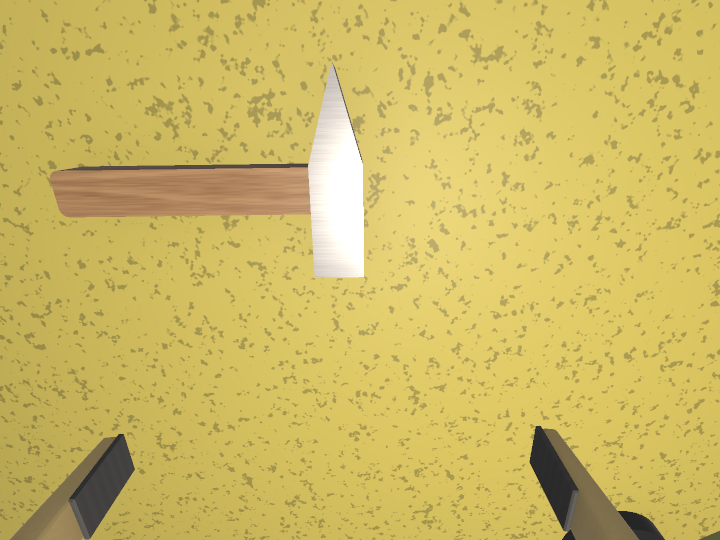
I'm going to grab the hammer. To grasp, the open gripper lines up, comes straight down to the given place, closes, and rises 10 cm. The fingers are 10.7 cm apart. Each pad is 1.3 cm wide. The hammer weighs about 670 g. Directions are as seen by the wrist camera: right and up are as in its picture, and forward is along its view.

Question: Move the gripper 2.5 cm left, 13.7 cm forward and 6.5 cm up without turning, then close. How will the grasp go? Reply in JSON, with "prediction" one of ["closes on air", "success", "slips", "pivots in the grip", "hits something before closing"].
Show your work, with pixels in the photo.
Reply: Open fingertips: (220, 243) and (392, 239)
Their height above the table: 1.3 cm
Way in: clear.
The fingers overlap it by 1.6 cm from their tips.
Width at the pads: 3.2 cm
Once gripped, the pads press on it about 10° from head-on.
Weight: about 670 g
Center of mass: (326, 195), 2.8 cm horizontally from the middle of where it's gripped
That's more twist than the pads can resist.
Answer: {"prediction": "pivots in the grip"}

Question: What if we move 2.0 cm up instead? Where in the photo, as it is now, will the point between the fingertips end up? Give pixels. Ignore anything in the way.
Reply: (330, 374)

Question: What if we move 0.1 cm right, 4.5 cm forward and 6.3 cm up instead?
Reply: (342, 227)

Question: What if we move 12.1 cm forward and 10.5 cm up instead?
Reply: (347, 170)

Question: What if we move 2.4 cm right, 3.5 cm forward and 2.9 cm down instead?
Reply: (405, 482)
